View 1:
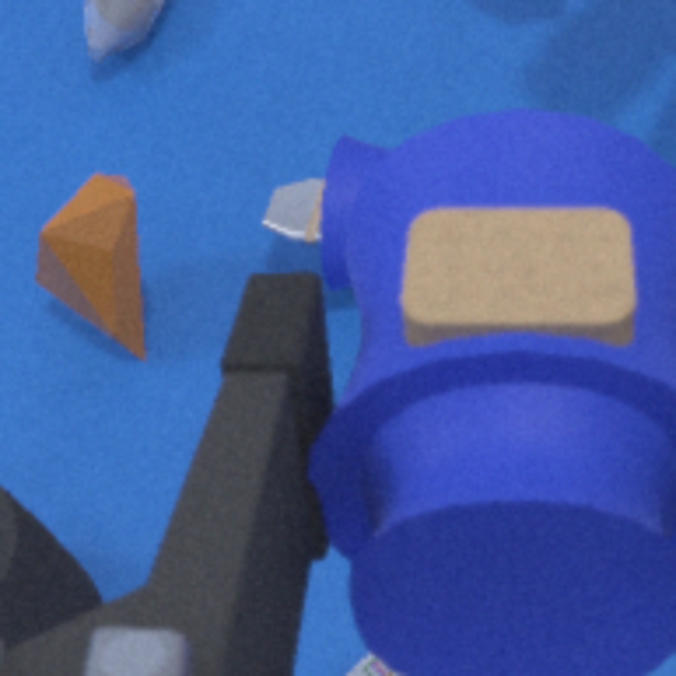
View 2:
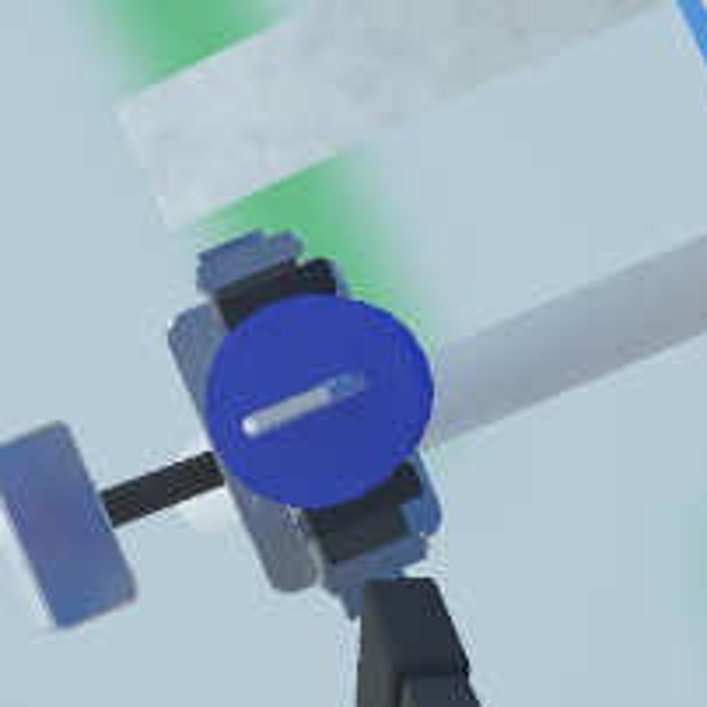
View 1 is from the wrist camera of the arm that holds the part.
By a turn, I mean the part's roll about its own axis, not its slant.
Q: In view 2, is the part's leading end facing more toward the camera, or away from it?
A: toward
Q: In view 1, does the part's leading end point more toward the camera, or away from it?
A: away
